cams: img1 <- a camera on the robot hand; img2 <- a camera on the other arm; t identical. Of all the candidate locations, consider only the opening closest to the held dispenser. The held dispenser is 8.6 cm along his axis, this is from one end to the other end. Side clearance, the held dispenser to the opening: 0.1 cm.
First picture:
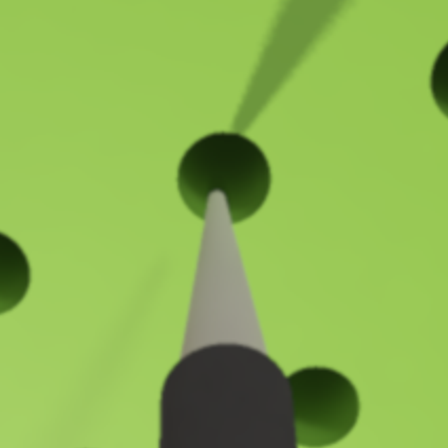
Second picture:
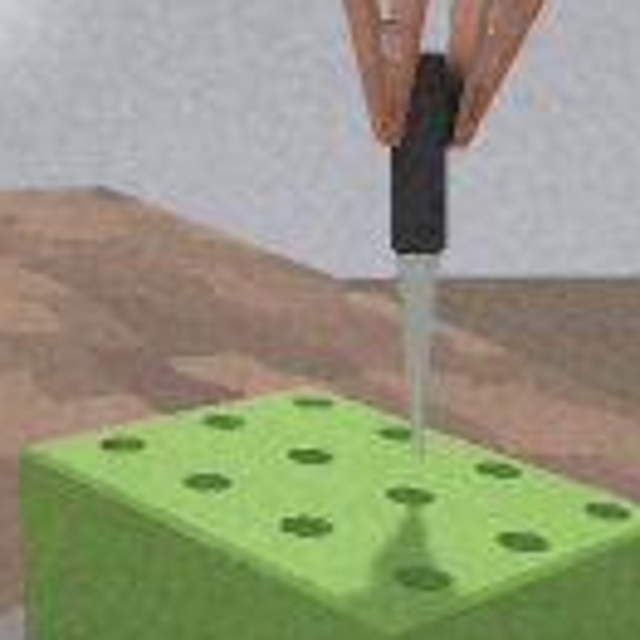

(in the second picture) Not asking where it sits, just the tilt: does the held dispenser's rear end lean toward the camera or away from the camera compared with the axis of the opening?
Away

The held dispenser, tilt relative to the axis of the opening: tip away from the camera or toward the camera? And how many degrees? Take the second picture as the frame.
Toward, 6°

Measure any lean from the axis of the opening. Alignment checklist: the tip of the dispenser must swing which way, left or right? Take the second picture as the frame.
left

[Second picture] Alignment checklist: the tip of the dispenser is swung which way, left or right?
right

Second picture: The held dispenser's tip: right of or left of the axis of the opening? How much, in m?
Right, 0.001 m

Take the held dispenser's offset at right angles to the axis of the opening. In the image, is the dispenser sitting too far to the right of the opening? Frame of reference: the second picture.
Yes

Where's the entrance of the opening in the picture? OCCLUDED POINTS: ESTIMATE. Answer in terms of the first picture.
(224, 178)

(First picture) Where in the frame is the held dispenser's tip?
(216, 199)

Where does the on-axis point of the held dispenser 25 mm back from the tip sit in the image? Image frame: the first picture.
(221, 299)

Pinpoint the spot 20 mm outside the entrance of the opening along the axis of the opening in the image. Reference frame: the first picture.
(221, 226)

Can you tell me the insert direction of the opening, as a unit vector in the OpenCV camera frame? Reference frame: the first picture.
[0.04, -0.43, 0.90]

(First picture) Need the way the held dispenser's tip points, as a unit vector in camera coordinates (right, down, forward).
[0.00, -0.55, 0.83]

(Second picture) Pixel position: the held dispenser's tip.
(417, 457)

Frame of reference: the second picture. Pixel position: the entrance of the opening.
(410, 495)

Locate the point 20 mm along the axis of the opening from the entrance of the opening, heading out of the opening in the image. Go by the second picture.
(419, 408)

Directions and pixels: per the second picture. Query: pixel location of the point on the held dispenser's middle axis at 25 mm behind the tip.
(417, 342)

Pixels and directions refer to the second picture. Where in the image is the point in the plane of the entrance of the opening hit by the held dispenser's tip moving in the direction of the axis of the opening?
(412, 495)

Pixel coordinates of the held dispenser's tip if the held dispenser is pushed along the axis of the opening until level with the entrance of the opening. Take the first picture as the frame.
(218, 178)

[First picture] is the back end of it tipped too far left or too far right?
right

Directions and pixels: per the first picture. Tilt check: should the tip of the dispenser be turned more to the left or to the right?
right
